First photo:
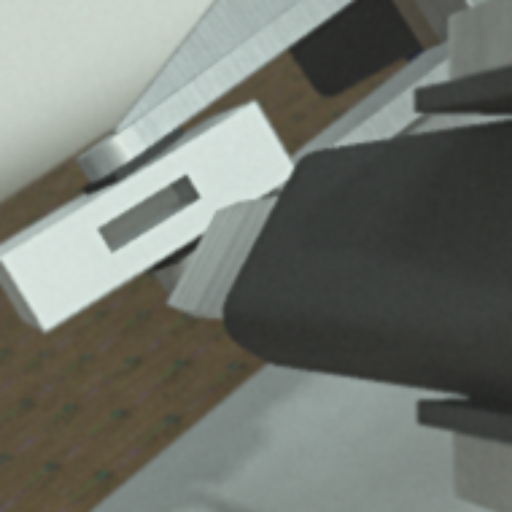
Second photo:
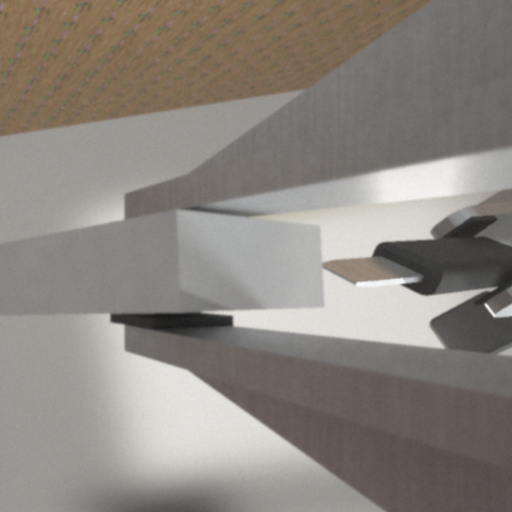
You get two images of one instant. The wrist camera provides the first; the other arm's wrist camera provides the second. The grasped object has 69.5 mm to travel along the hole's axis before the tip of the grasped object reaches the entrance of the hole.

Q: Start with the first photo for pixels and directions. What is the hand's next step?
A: Tilt the grasped object's tail end 8° left, pivoting on its tip. Turn it 29° clockwise, as seen from its tail end. Shift the grasped object 7 mm right and 7 mm up in the image. Then push it straight in.
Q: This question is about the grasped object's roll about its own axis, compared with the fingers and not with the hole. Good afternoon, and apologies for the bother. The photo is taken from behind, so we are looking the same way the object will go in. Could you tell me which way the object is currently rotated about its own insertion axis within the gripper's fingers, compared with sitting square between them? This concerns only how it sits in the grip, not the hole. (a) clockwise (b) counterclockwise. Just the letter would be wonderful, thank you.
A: a
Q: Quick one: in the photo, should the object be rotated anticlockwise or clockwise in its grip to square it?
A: It should be rotated anticlockwise in its grip.
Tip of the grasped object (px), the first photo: [194, 258]
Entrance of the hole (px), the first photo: [149, 213]
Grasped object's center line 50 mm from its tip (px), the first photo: [376, 256]
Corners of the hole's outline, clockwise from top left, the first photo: [96, 228], [186, 173], [201, 198], [111, 253]
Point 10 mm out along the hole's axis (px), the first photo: [160, 212]
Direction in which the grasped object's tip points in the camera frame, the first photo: [-0.36, 0.01, 0.93]
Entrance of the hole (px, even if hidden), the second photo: [206, 277]
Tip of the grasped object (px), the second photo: [336, 274]
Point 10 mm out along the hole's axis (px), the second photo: [236, 278]
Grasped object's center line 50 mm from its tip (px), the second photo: [435, 265]
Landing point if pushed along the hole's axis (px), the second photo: [173, 269]
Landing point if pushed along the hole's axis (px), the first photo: [110, 253]
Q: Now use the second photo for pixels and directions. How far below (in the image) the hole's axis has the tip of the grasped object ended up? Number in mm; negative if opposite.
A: -2
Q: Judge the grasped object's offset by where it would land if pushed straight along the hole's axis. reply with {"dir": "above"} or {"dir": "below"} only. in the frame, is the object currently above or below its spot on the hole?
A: {"dir": "above"}
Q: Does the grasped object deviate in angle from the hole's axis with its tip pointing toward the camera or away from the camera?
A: Away
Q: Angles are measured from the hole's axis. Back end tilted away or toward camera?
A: toward
